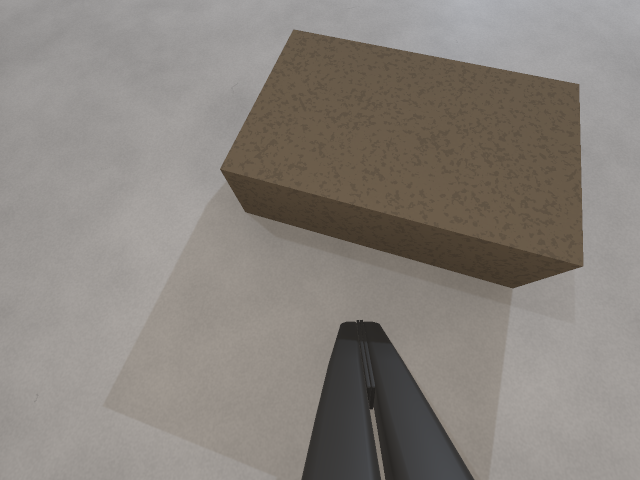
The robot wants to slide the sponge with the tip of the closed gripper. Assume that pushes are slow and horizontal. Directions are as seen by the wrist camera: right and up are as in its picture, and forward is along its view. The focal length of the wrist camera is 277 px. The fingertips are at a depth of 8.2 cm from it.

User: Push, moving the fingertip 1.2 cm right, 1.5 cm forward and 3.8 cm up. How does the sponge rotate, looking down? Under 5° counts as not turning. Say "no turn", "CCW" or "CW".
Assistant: no turn
